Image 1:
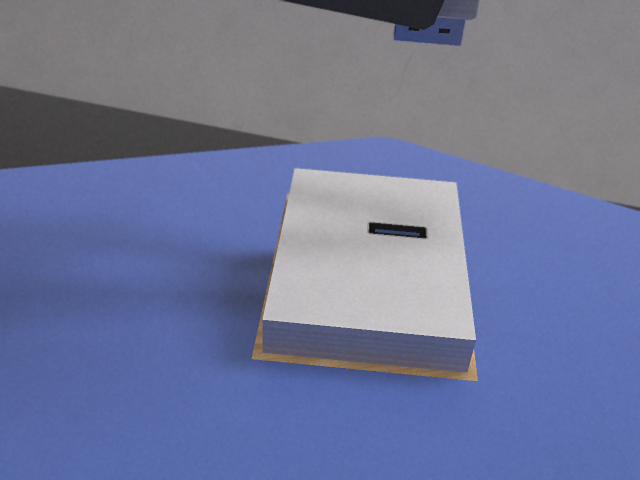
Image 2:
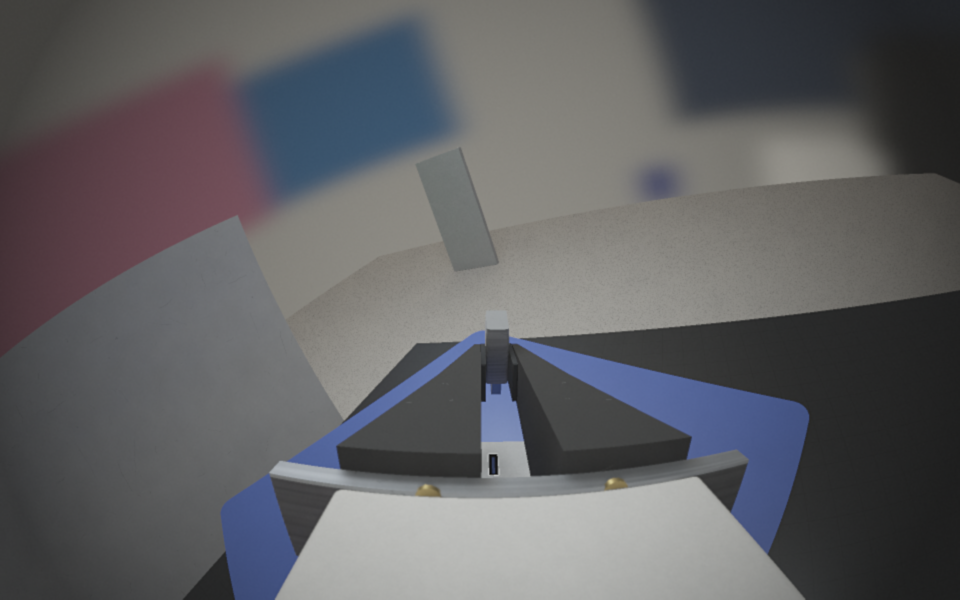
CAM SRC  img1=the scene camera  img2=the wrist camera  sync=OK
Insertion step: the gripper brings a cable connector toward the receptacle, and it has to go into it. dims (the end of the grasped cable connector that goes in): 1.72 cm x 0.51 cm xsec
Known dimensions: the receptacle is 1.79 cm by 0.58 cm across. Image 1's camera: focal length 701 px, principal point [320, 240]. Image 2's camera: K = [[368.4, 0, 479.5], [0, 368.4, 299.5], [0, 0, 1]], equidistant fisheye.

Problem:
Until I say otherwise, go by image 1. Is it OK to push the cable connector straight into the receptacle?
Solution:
Yes. It's lined up and straight, so slide it straight in.
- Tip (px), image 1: [426, 40]
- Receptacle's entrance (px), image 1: [397, 230]
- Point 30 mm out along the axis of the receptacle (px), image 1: [410, 146]
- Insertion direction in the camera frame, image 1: [-0.05, 0.79, 0.61]
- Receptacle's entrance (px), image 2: [493, 464]
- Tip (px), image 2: [495, 384]
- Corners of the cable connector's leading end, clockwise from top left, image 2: [490, 375], [499, 375], [501, 394], [490, 394]
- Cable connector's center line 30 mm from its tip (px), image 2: [496, 333]
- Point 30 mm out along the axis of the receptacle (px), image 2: [494, 429]
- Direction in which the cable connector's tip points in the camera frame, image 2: [0.00, 0.92, 0.38]
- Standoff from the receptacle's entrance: 61.1 mm
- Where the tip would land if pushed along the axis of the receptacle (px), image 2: [492, 464]
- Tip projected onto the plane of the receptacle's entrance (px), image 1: [398, 230]
